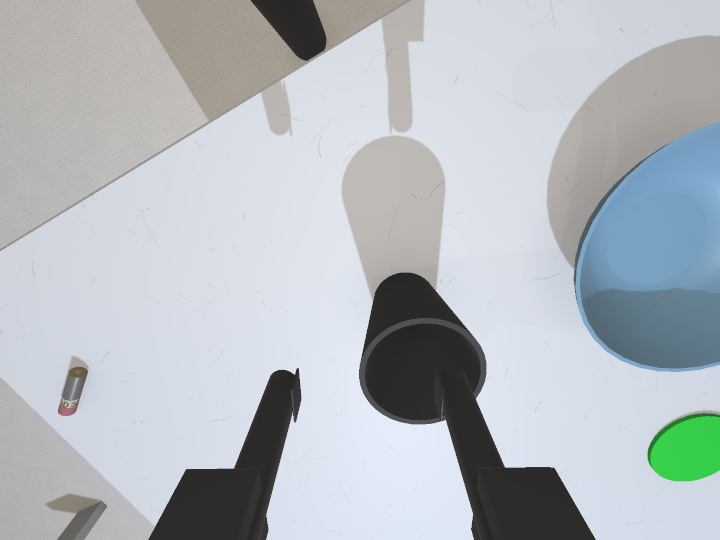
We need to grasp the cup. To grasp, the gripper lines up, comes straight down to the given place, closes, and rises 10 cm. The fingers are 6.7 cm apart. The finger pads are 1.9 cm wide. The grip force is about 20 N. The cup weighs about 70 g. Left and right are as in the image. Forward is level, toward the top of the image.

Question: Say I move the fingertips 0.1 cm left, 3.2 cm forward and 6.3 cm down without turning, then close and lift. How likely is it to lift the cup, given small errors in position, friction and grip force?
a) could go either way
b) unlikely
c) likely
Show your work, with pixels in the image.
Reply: Open fingertips: [312, 278] and [418, 276]
Their height above the table: 7.1 cm
Way in: clear.
Between the pads: nothing. They close 0.3 cm to the side of it.
Answer: b

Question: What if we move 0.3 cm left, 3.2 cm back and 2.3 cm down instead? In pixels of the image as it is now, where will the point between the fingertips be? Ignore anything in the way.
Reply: [360, 402]

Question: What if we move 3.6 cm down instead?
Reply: [366, 343]

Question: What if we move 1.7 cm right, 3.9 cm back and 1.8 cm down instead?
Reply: [395, 419]

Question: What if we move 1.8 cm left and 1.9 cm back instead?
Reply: [332, 413]

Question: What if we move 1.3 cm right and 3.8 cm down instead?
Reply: [387, 342]

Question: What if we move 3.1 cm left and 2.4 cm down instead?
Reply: [311, 355]

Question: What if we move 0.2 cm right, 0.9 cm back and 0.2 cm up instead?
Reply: [370, 399]

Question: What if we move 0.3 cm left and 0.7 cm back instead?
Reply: [361, 394]
